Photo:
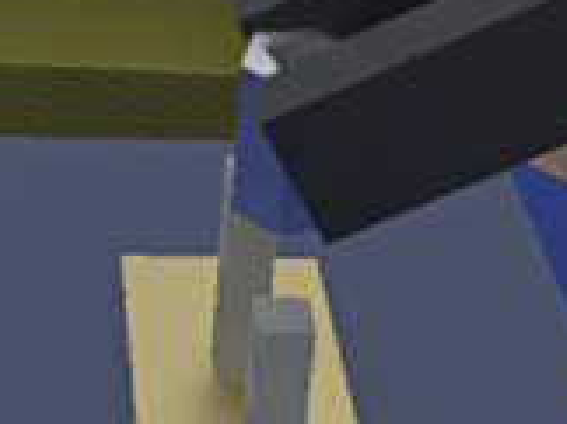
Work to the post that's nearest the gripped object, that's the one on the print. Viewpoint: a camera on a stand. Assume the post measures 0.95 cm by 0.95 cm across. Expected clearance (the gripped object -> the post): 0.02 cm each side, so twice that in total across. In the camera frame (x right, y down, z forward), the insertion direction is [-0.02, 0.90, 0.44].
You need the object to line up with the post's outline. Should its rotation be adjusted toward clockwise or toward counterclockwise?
It should be adjusted toward clockwise.

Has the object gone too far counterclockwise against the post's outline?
Yes

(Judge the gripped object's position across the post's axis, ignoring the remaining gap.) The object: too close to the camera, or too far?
Too close

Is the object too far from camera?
No

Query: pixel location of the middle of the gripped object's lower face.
[289, 204]

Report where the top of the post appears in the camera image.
[284, 314]

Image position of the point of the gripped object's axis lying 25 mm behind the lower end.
[303, 67]

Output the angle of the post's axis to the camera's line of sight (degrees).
53 degrees

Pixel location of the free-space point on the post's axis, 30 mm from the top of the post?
[300, 161]

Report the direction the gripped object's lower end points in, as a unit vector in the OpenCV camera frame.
[-0.02, 0.90, 0.44]

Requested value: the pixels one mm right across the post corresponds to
6.2

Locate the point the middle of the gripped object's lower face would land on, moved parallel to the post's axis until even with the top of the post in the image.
[276, 326]
